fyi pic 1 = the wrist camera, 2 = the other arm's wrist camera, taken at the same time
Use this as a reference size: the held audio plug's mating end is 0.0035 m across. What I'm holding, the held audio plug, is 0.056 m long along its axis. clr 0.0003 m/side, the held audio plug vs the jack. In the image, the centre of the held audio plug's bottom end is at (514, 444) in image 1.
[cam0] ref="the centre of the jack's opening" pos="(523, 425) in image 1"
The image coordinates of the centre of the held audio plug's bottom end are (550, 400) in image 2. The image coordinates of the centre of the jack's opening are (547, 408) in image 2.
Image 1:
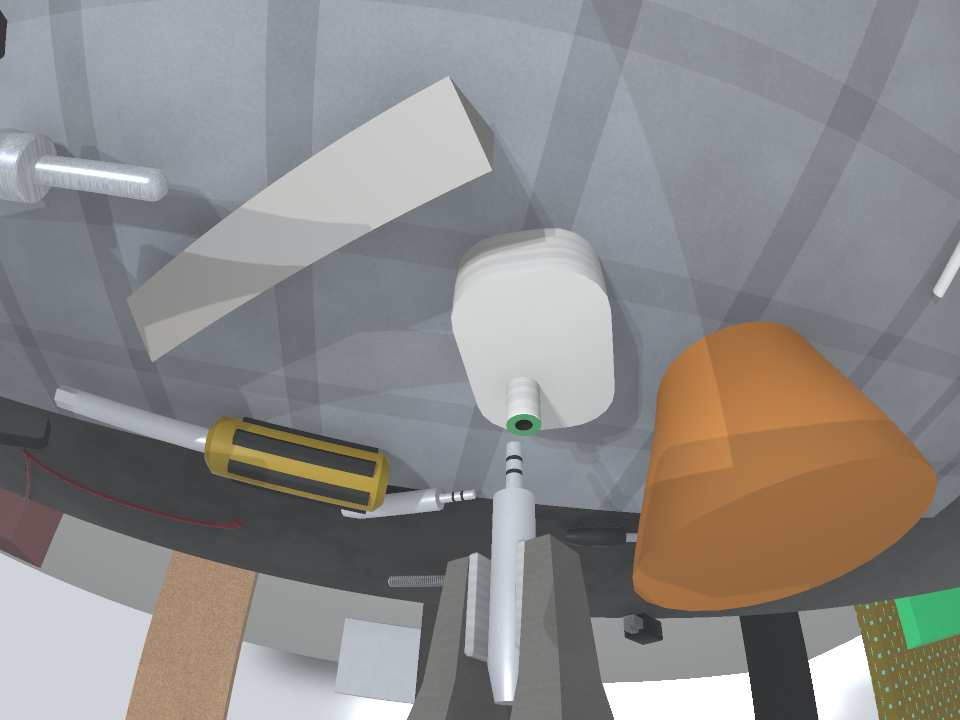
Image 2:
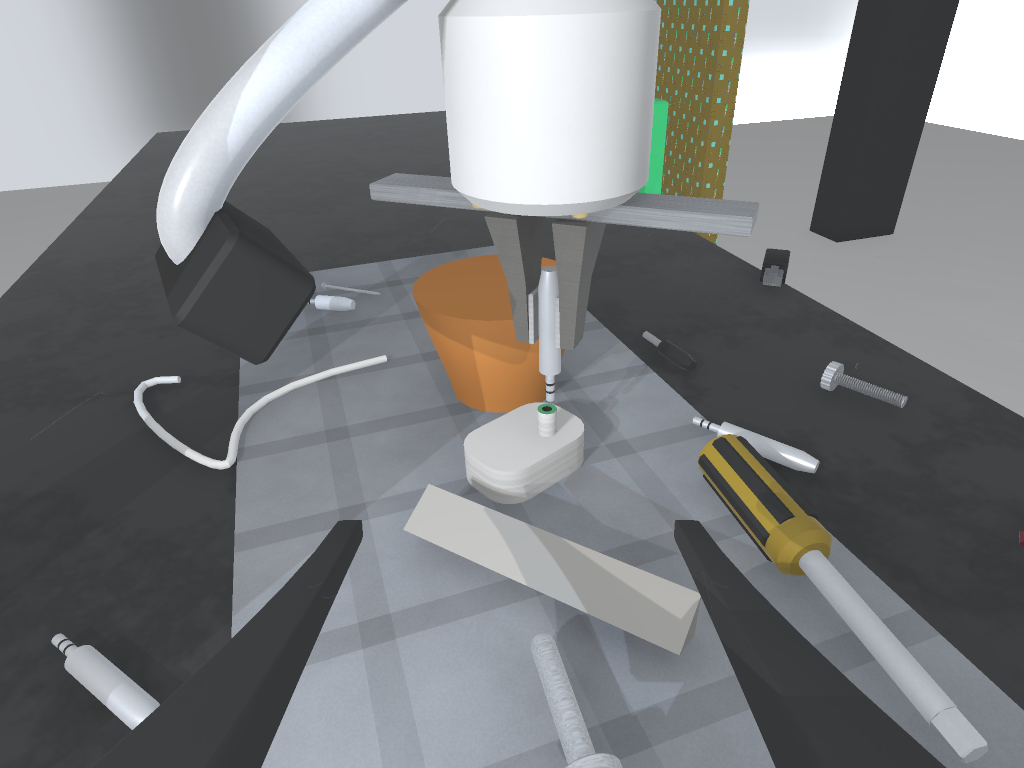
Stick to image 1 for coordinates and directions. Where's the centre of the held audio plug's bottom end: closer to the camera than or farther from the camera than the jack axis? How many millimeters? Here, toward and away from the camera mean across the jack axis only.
0.0 mm
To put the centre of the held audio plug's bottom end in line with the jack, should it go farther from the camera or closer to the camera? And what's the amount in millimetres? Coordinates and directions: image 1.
0.0 mm
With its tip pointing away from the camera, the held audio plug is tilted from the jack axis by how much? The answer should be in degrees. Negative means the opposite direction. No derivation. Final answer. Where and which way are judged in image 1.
0
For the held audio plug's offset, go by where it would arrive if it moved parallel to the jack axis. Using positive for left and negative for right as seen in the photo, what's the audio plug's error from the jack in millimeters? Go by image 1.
+2.2 mm
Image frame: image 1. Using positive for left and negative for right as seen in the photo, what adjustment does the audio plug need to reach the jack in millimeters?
-2.2 mm
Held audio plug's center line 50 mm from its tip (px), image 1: (511, 671)
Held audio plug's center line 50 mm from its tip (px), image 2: (549, 284)
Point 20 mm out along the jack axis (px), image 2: (546, 366)
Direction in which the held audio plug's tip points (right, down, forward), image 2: [0.03, 0.85, 0.53]
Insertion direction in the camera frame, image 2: [0.03, 0.85, 0.53]
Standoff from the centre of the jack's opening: 5.3 mm
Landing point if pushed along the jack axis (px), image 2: (550, 411)
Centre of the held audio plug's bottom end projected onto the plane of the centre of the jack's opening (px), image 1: (514, 425)
